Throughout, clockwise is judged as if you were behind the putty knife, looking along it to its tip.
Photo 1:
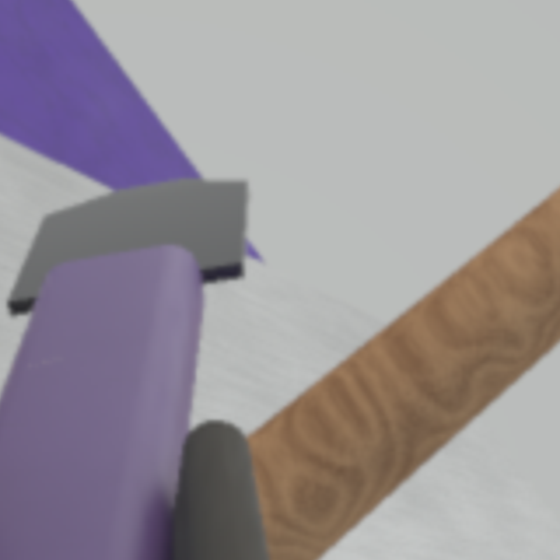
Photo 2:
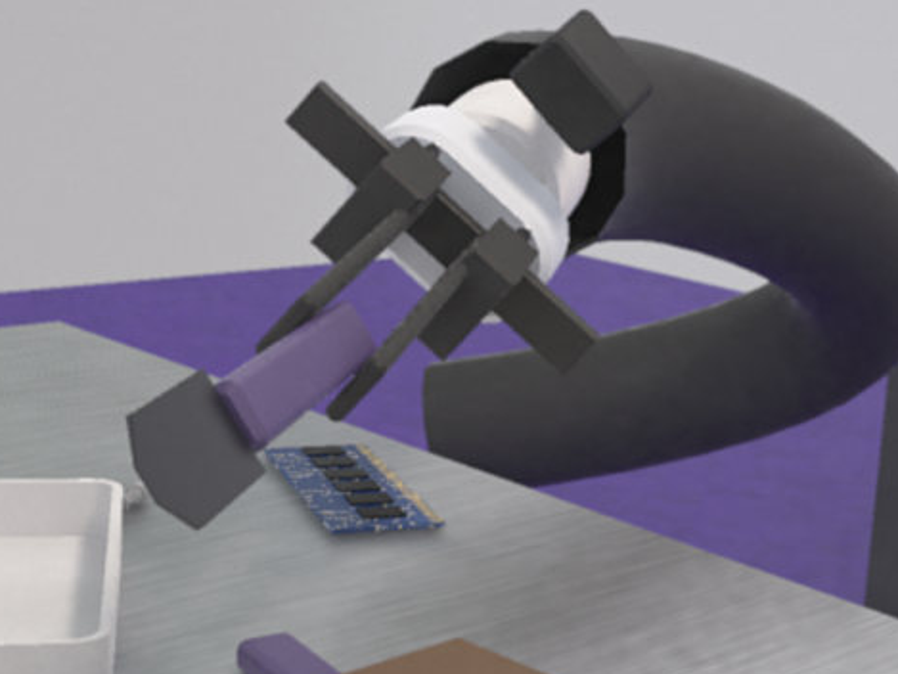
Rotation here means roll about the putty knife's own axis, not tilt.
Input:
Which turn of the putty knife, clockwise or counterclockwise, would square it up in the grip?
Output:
Clockwise
